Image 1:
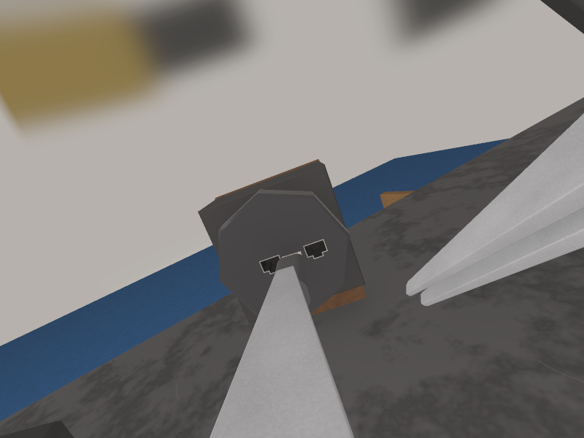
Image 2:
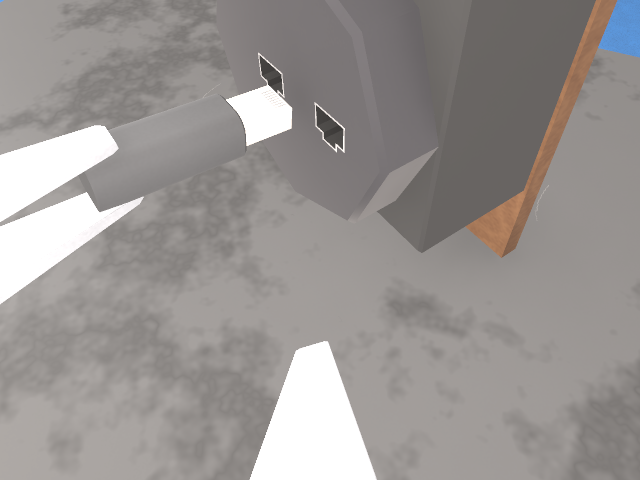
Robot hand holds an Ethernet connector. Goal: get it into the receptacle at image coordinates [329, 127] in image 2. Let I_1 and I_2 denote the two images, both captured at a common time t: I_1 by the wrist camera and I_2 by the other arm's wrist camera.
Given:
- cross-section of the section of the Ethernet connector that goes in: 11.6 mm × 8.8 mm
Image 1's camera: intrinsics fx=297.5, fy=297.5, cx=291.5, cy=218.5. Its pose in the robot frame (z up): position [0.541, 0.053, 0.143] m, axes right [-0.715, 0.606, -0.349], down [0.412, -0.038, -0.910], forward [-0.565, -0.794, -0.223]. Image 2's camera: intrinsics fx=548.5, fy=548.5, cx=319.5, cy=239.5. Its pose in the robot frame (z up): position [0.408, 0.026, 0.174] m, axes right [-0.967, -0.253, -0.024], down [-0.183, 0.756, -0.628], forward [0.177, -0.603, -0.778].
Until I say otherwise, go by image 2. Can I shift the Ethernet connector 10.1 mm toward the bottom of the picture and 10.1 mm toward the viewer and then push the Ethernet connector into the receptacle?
Not yet. Swing the Ethernet connector's back end 3° toward the bottom of the picture and 3° away from the viewer, pivoting on its tip. Roll it 3° anticlockwise, as seen from its back end. Then make that move, and guide it straight in.
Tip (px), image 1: (293, 259)
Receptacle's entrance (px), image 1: (315, 248)
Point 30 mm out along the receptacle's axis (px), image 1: (319, 268)
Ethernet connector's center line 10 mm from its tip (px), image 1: (292, 264)
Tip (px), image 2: (280, 106)
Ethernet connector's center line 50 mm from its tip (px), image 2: (98, 173)
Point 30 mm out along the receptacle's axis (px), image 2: (227, 175)
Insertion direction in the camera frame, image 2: [0.82, -0.46, 0.34]
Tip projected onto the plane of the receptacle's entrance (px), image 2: (298, 98)
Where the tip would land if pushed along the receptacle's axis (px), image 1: (293, 255)
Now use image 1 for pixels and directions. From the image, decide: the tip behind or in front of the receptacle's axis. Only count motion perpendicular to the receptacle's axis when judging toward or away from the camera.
Behind
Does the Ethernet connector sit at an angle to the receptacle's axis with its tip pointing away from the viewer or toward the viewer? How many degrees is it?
Away, 4°
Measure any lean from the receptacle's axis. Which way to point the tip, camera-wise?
Toward the camera.
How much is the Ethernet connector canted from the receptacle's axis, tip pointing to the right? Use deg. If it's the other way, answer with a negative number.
1
